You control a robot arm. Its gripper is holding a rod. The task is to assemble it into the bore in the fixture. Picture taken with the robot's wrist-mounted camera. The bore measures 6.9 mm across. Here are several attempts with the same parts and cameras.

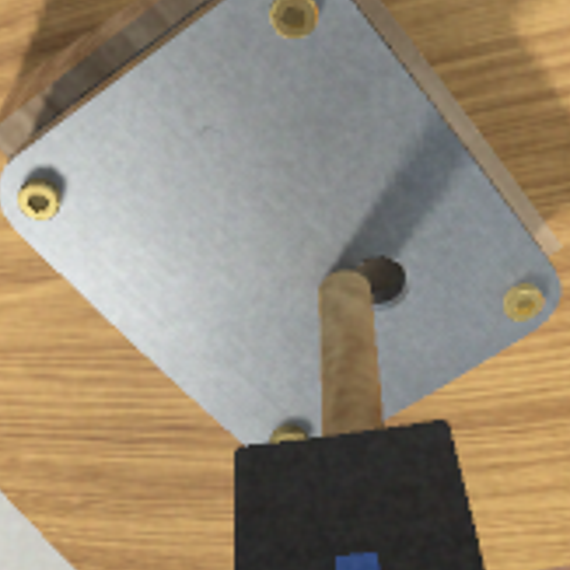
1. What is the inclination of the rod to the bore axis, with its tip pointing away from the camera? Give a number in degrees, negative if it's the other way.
-3

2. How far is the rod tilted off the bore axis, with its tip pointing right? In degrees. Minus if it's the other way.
+3
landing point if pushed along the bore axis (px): (344, 289)

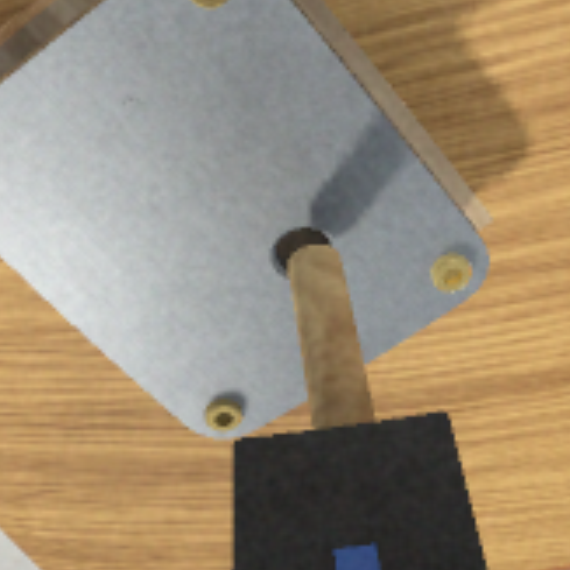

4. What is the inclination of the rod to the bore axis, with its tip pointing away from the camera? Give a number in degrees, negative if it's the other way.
-10
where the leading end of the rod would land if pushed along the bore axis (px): (311, 245)

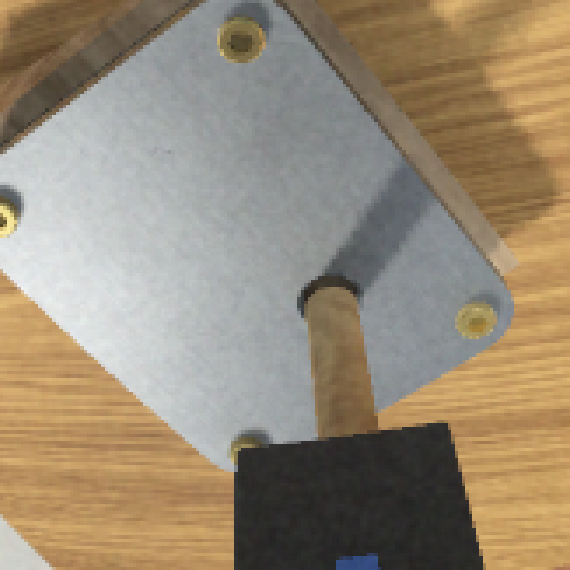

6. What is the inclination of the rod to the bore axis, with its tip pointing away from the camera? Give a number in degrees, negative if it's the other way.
0

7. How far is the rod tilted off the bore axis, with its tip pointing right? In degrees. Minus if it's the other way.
0
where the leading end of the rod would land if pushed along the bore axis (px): (330, 301)

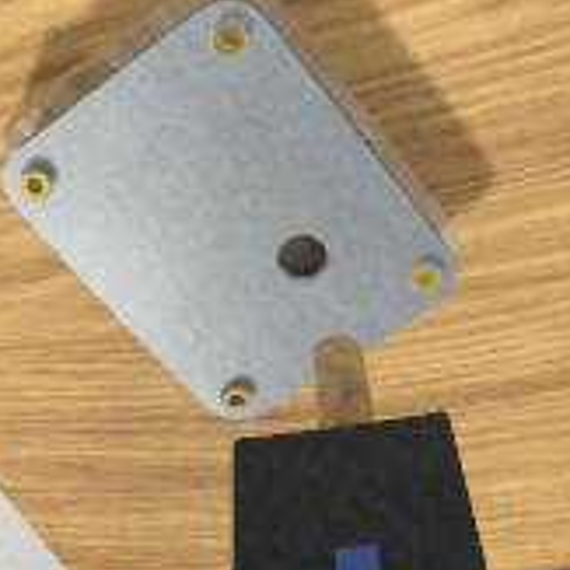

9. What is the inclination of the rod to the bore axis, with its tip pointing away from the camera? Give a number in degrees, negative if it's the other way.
+5

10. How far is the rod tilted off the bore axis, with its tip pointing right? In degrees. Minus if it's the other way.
0
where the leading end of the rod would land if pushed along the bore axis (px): (323, 255)

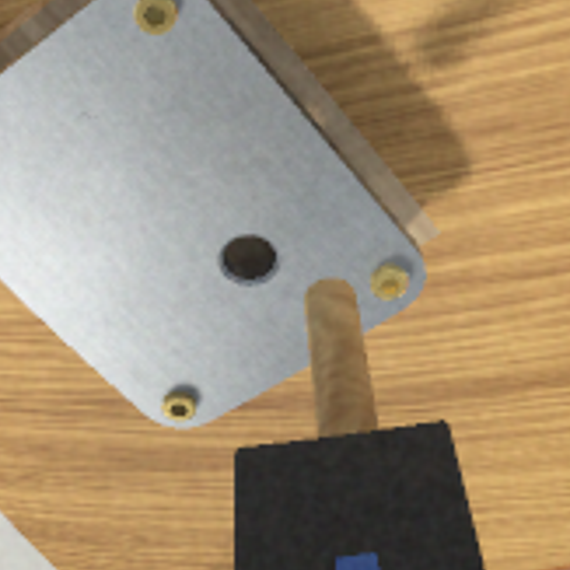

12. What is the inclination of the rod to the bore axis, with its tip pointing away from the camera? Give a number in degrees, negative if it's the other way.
-2

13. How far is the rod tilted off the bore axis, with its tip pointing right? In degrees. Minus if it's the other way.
-1
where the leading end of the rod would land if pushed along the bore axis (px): (323, 249)

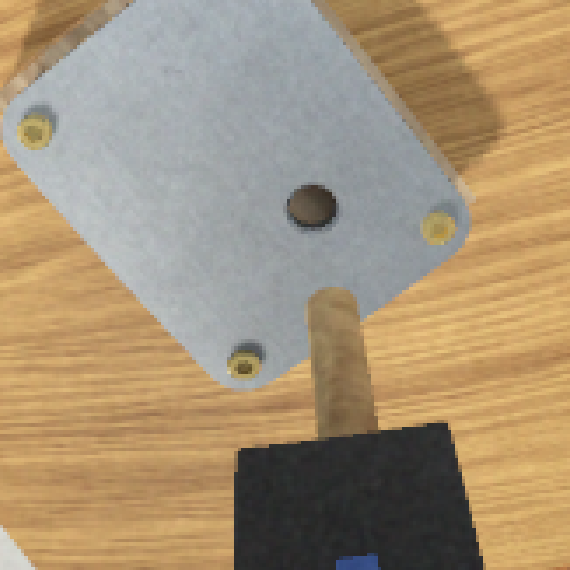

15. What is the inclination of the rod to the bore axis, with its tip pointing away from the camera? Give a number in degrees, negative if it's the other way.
-8

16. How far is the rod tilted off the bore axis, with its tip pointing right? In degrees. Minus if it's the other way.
+3
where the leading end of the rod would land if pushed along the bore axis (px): (312, 227)

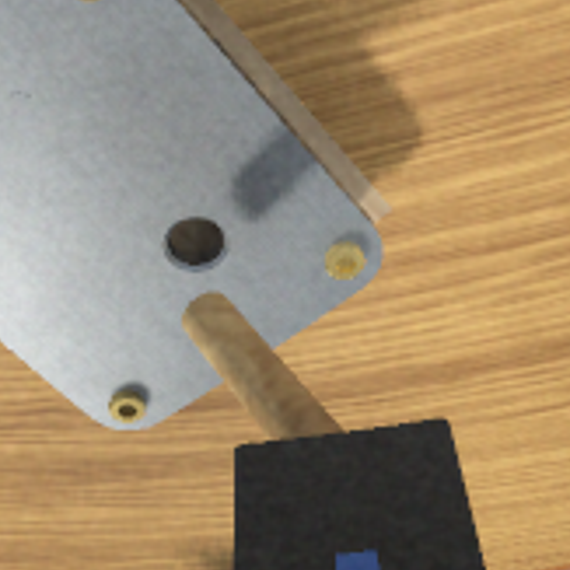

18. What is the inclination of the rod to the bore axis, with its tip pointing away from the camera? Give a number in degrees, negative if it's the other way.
-4

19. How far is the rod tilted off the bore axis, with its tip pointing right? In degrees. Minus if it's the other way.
-22
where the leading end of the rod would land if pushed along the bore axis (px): (201, 272)

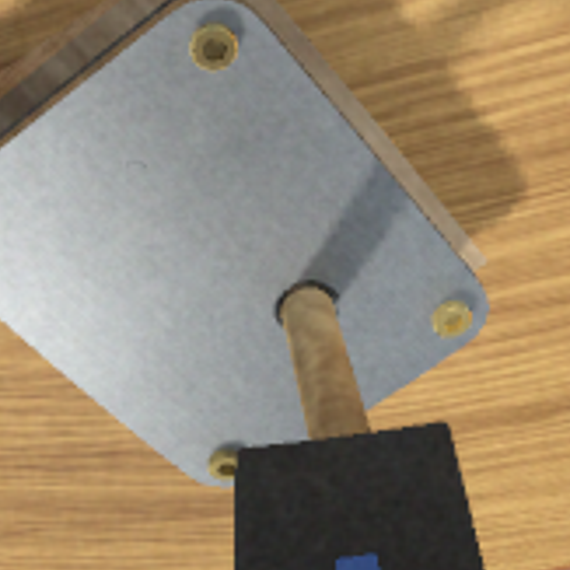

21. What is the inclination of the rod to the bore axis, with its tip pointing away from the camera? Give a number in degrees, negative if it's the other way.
0

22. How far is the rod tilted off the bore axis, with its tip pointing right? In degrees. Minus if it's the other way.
0
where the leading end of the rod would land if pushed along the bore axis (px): (306, 308)
